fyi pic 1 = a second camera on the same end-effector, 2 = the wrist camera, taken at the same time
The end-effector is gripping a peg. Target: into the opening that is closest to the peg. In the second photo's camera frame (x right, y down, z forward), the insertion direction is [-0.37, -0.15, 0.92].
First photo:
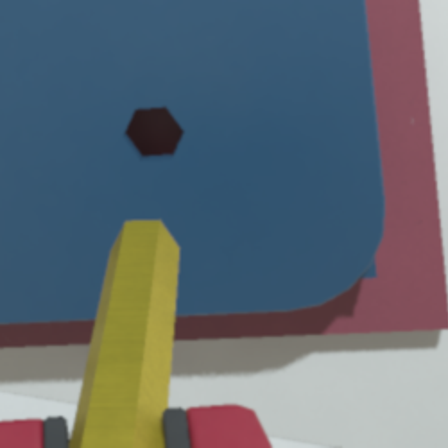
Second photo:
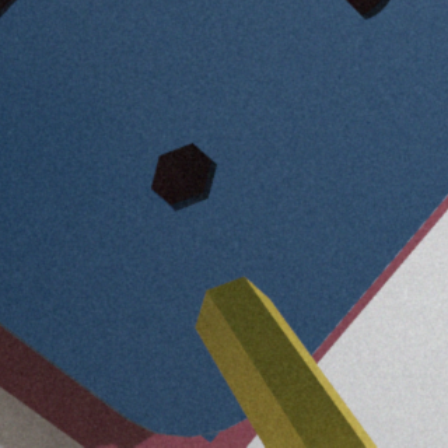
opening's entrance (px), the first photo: [153, 134]
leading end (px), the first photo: [145, 249]
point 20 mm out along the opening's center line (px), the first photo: [142, 178]
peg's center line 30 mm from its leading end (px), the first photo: [125, 384]
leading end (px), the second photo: [232, 313]
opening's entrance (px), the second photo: [184, 177]
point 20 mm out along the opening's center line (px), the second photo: [235, 235]
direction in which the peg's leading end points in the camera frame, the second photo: [-0.35, -0.19, 0.92]
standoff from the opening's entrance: 29.7 mm
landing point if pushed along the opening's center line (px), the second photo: [156, 213]
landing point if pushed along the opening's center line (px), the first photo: [161, 170]
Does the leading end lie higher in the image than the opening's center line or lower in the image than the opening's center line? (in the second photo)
lower
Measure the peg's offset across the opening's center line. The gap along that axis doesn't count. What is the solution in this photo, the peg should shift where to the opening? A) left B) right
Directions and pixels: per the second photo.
B
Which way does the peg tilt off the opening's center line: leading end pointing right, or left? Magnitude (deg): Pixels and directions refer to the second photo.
right, 1°
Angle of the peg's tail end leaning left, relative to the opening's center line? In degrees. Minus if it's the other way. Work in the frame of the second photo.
1
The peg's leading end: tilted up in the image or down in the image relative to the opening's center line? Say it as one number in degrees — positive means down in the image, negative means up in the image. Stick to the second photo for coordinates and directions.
-2
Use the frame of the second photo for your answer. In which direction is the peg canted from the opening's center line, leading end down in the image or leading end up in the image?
up
